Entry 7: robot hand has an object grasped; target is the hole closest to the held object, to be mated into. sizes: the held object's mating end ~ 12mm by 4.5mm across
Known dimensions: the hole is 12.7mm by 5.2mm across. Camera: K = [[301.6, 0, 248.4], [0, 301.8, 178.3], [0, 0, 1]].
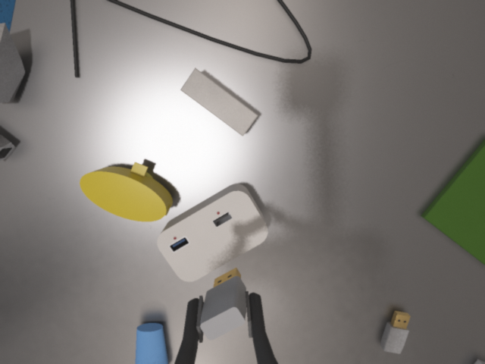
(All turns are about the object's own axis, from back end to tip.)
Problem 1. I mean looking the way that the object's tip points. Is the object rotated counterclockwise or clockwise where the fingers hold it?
counterclockwise
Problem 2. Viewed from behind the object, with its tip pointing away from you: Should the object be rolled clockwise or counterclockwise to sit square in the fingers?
clockwise
